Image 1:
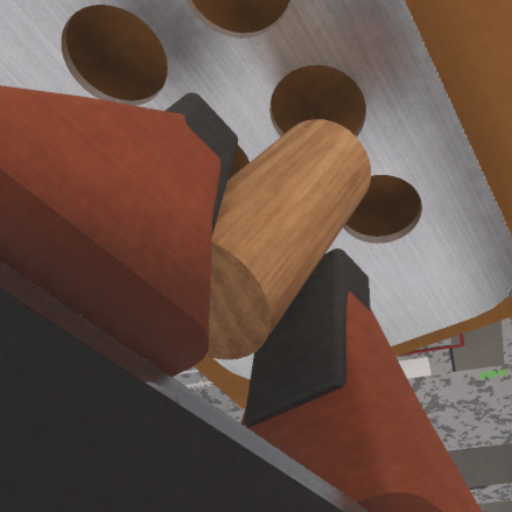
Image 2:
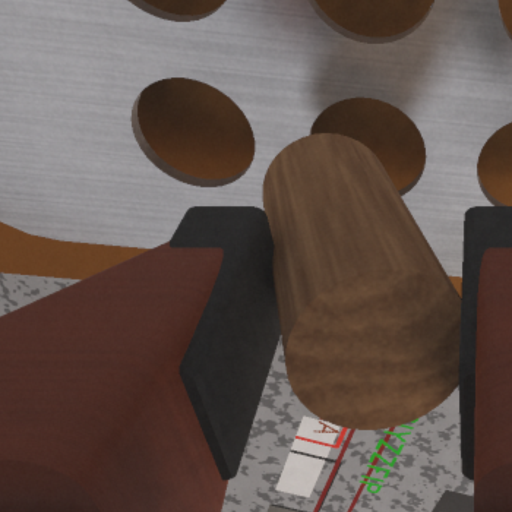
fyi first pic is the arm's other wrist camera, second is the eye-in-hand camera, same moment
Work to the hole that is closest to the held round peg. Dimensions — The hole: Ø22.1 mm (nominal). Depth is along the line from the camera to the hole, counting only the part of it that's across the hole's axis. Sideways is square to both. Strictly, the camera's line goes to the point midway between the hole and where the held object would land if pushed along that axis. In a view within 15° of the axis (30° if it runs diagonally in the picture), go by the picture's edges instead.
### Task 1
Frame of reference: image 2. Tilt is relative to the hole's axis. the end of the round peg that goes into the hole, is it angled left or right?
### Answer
left
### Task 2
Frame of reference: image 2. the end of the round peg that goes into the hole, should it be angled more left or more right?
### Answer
right
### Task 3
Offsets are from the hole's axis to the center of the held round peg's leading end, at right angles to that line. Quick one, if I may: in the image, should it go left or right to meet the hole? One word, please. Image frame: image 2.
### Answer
right
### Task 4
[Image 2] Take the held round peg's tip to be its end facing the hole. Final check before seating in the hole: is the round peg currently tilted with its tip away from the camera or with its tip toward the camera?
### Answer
It is tilted with its tip 16° away from the camera.
